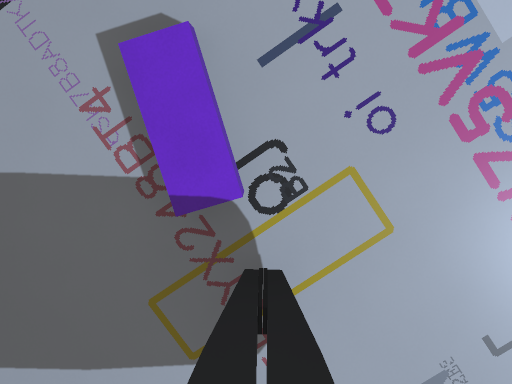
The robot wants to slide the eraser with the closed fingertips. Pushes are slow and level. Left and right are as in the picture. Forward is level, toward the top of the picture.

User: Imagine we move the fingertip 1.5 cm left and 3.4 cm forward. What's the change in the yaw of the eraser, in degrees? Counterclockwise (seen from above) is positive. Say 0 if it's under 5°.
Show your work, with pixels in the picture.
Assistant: The push goes from (263, 281) to (217, 181).
In the picture, it goes mostly up.
The center of mass is at (185, 121).
The push's line passes through the center of mass.
Pushing up, through the center of mass, slides it with almost no turn.
Answer: 0

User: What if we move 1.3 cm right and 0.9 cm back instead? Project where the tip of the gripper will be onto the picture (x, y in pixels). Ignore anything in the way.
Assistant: (301, 305)

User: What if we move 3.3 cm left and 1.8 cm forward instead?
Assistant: (164, 228)
